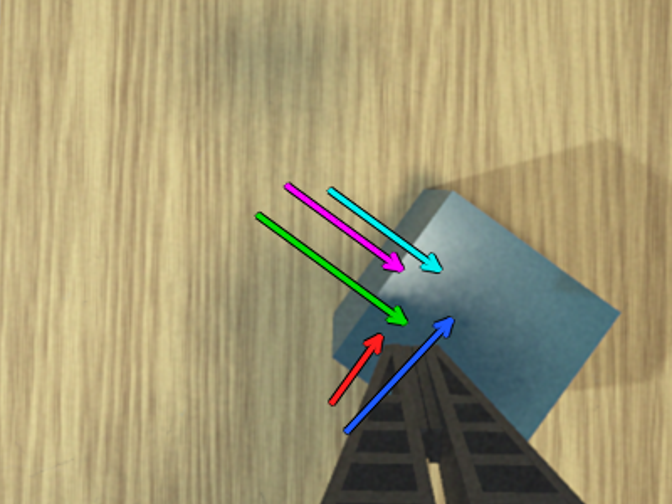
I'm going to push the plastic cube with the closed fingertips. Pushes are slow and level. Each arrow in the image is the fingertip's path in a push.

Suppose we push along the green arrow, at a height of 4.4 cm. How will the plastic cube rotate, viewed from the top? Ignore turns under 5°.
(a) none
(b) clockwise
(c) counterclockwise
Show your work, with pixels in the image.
The push goes from [258, 215] to [403, 322].
In the image, it goes mostly right.
The center of mass is at [455, 313]. Projected to the push's height, it's at [464, 322].
The push's line passes below the center of mass.
Pushing right, below the center of mass, turns it counterclockwise.
Answer: c
